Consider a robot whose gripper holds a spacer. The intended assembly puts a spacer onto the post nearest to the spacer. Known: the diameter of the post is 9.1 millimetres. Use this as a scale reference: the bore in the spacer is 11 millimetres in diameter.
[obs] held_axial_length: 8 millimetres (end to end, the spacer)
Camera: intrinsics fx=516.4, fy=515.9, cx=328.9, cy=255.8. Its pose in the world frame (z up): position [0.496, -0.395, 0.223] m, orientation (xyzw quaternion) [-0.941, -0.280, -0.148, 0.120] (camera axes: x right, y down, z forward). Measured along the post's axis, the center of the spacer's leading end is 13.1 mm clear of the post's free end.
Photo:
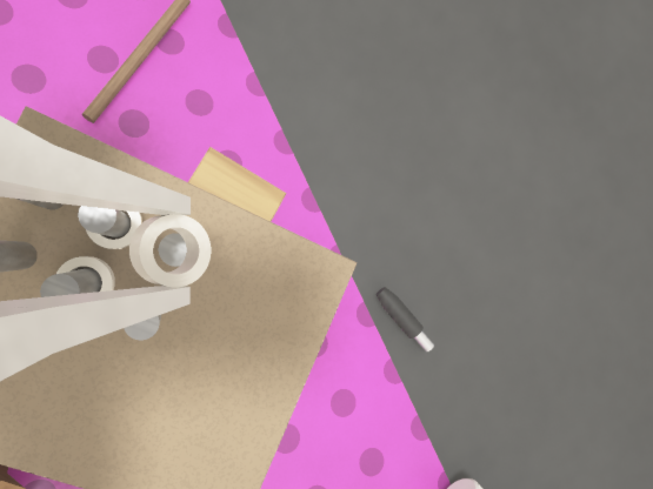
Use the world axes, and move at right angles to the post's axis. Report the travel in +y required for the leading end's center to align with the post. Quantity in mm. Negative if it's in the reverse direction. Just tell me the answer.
2
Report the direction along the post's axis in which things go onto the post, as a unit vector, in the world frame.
[-0.03, 0.16, -0.99]
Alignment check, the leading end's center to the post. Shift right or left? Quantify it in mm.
right, 3 mm
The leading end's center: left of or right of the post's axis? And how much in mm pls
left, 3 mm
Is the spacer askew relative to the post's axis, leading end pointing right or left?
left
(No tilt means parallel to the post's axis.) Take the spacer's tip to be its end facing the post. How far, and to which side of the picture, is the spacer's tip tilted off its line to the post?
21° to the left
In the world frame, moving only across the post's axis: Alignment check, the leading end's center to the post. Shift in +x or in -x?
+x
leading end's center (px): [164, 250]
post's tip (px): [176, 249]
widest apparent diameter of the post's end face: 35 px
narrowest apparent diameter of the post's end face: 33 px
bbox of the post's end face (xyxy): [158, 233, 193, 266]
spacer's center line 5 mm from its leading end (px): [172, 250]
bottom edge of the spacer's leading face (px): [164, 284]
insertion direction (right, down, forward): [-0.28, -0.01, 0.96]
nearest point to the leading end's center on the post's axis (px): [176, 249]
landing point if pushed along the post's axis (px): [165, 250]
